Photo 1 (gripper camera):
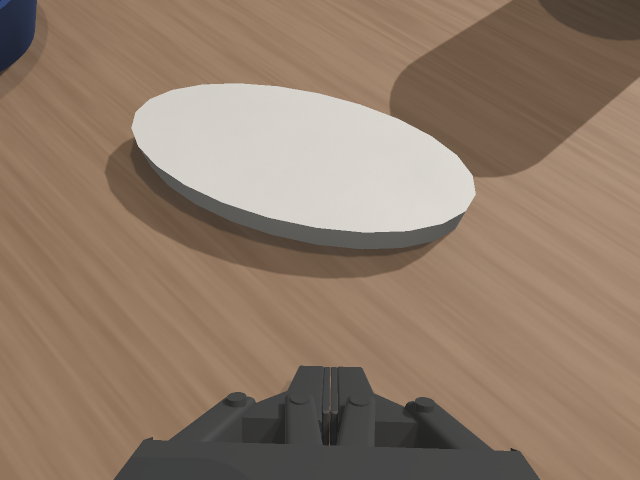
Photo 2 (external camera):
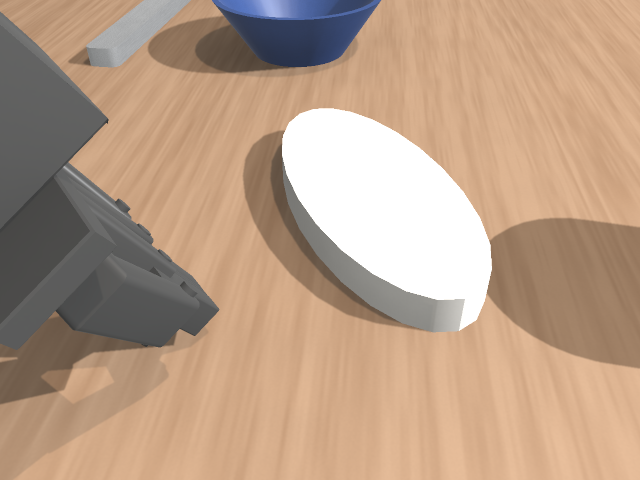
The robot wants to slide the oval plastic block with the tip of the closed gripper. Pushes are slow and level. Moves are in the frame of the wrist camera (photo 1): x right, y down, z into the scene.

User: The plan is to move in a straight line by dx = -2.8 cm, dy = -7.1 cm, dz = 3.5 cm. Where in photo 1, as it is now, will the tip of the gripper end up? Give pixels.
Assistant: (254, 164)

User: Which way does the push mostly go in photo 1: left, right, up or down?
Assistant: up

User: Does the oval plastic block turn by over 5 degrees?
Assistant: Yes.

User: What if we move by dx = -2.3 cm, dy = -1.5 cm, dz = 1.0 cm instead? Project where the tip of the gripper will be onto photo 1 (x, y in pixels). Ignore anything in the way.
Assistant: (256, 326)
